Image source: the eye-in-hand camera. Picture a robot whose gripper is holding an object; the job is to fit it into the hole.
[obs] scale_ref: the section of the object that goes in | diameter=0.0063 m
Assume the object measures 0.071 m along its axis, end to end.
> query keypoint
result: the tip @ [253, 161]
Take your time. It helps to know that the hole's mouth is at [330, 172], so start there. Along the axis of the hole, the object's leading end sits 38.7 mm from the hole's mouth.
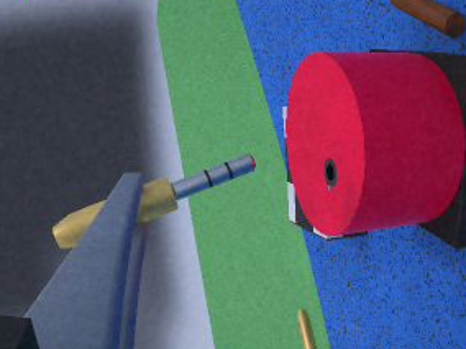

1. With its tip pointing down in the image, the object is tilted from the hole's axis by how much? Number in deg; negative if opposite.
-15
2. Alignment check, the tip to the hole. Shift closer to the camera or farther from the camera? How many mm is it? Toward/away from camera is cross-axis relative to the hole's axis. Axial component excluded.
20.8 mm farther
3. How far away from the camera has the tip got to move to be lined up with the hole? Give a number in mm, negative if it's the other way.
20.8
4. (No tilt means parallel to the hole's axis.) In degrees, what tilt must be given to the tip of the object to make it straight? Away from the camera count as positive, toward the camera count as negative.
+2°
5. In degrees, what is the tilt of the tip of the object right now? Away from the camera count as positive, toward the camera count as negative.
-2°
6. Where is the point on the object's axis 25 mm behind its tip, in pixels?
[185, 187]
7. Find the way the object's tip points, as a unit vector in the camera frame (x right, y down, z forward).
[0.93, -0.36, 0.10]
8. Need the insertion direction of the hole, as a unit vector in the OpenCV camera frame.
[0.98, -0.11, 0.16]
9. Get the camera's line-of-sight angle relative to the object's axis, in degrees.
75
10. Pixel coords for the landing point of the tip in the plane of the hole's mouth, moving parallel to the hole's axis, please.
[352, 152]
